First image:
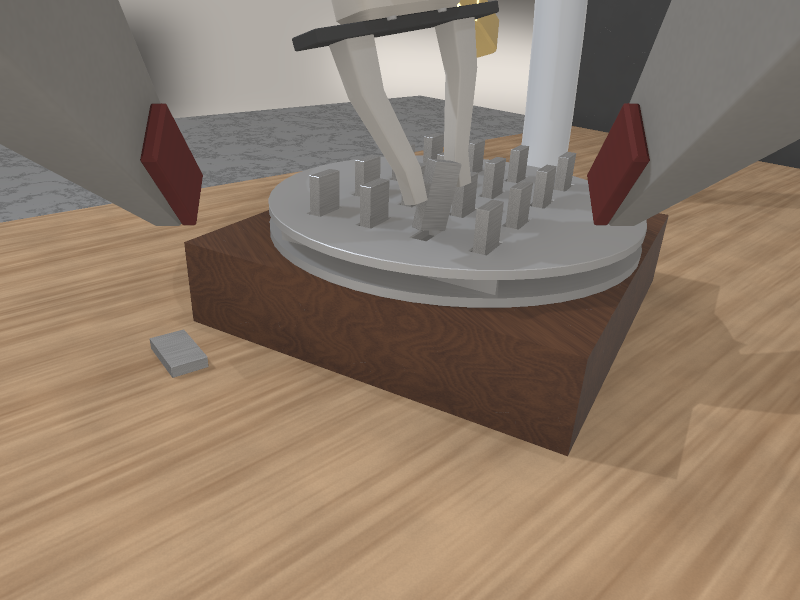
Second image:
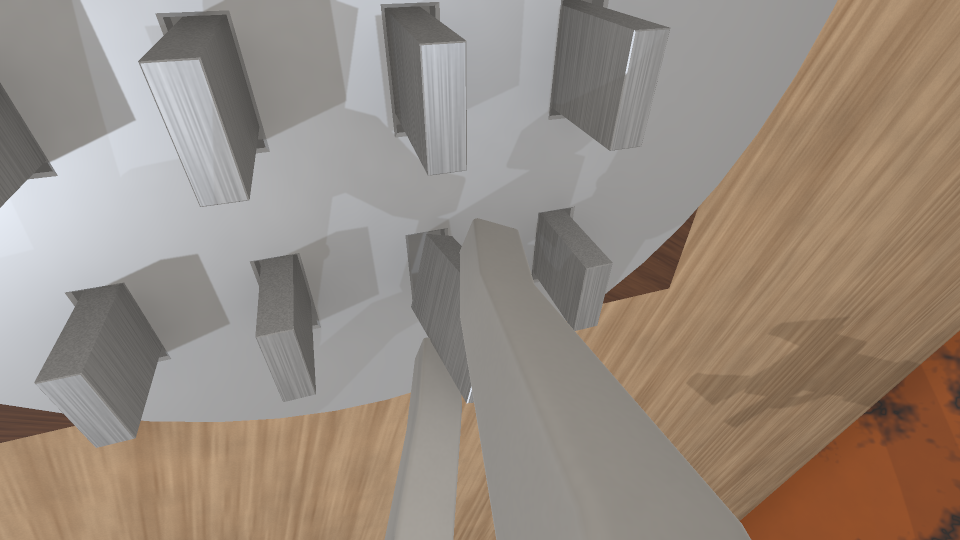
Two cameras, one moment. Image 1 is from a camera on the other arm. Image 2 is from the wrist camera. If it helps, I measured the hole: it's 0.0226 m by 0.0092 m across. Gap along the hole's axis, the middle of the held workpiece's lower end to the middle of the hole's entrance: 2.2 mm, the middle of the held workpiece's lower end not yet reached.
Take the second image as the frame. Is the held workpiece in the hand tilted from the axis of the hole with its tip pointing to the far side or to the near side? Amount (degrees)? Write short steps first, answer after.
If it were straight, the held workpiece would be seen about 40° from end-on
It's seen about 32° from end-on
Its rear end leans 40 - 32 = 8° to the near side, so its tip points to the far side
=> Far side, 8 degrees
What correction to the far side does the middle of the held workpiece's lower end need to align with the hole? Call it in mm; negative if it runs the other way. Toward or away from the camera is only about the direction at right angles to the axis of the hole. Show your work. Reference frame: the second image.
The second image: tip at (430, 271), hole at (429, 270)
The first image: tip at (428, 228), hole at (427, 233)
Let g be the gap along the axis, d the offset away from the second image's camera, and s the offset to the right in the second image
s ≈ 0.2 mm
In the second image it looks 0.5 mm out along the axis: 0.64 g + 0.77 d = 0.5
In the first image it looks 2.5 mm out along the axis: 0.94 g - 0.33 d - 0.07 s = 2.5
Solving: g = 2.2 mm, d = -1.2 mm
=> 1.2
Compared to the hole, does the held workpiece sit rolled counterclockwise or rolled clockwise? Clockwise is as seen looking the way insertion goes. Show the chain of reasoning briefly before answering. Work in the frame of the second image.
Across its tip, its midline runs from (418, 271) to (443, 272)
Matched to the hole, that would run from (417, 275) to (443, 268)
So it's rolled about 18° clockwise
=> Clockwise
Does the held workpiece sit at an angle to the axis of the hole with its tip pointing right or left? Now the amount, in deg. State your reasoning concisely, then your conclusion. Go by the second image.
Tip at (430, 271)
10 mm back along its center line: (444, 290)
If it were straight, that would be at (440, 297)
The difference has a component of 5.9 px right
At about 4.25 px/mm, that's 5.9 / 4.25 = 1.4 mm
Its rear end leans asin(1.4 / 10) = 8° that way, so its tip points left
=> Left, 8 degrees
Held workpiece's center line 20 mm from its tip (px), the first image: (437, 193)
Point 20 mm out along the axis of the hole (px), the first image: (429, 198)
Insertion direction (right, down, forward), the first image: [-0.04, 0.90, 0.44]
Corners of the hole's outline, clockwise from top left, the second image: (408, 237), (445, 230), (448, 299), (415, 306)
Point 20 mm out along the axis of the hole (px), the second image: (450, 322)
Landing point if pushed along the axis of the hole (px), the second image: (428, 266)
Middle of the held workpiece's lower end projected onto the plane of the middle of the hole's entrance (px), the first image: (428, 232)
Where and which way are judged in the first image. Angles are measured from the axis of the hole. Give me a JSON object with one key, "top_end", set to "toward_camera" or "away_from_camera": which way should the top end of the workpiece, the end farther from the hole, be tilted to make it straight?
{"top_end": "toward_camera"}
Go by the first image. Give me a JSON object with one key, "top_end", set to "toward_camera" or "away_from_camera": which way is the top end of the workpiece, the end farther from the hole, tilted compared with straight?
{"top_end": "away_from_camera"}
